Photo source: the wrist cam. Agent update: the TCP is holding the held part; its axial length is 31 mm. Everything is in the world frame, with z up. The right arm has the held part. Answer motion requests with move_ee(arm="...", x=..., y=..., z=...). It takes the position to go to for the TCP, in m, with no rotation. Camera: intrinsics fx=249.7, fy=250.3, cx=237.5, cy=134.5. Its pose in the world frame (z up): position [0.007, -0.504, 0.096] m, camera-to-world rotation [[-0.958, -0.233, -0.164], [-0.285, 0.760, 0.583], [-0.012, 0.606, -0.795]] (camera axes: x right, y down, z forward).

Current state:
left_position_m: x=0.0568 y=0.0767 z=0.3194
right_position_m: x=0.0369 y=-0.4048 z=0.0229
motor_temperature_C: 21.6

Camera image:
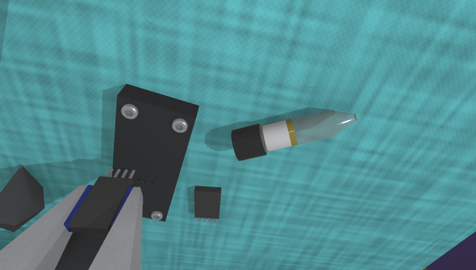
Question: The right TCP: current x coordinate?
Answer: 0.0369

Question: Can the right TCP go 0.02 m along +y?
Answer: move_ee(arm="right", x=0.0369, y=-0.3848, z=0.0229)

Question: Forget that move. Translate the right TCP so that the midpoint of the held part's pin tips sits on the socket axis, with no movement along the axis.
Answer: move_ee(arm="right", x=0.0287, y=-0.3970, z=0.0229)
